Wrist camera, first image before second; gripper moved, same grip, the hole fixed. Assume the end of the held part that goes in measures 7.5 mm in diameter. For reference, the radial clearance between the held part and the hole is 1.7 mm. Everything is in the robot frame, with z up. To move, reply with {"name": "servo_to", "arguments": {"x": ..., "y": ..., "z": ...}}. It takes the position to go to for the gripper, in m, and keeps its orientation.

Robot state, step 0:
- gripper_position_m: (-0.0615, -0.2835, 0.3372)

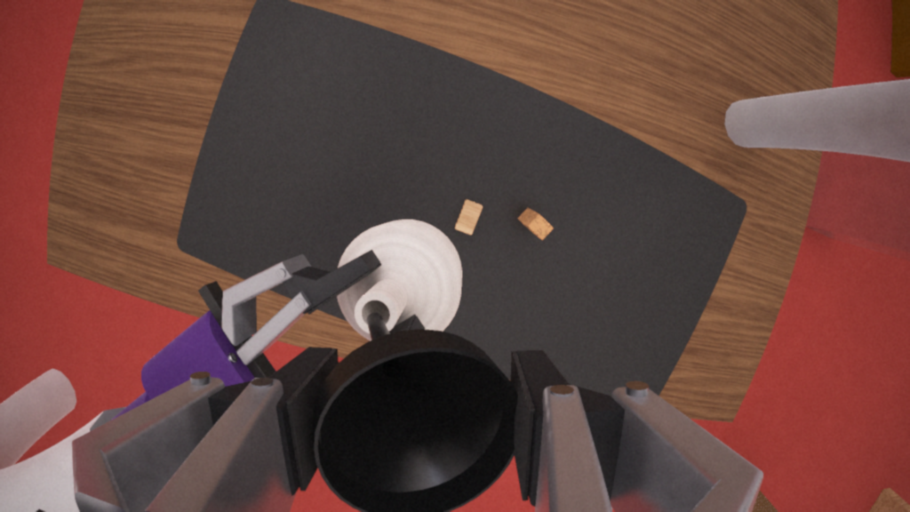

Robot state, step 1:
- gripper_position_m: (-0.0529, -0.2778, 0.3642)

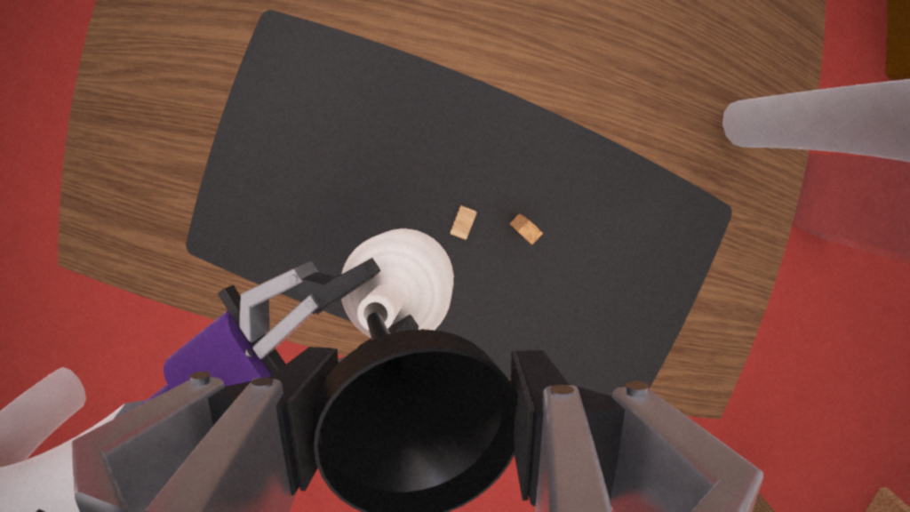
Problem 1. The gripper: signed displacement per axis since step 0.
(0.0086, 0.0057, 0.0270)

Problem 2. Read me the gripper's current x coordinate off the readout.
-0.0529
